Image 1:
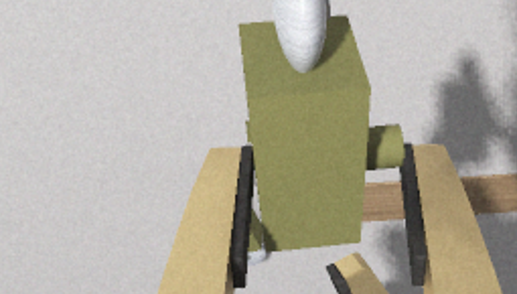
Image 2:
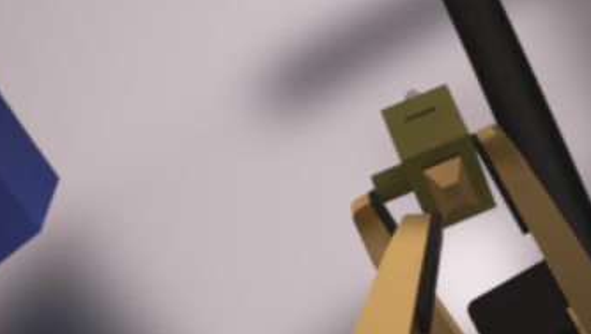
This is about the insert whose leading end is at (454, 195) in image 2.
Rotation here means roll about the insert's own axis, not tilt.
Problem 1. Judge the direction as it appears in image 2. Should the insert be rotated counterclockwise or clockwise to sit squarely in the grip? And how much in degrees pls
8 degrees counterclockwise
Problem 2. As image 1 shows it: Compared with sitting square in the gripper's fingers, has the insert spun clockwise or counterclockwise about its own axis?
Counterclockwise
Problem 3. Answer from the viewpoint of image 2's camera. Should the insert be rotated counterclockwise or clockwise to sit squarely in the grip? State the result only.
Counterclockwise
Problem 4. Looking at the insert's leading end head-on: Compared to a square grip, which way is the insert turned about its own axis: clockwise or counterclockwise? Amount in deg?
8 degrees clockwise
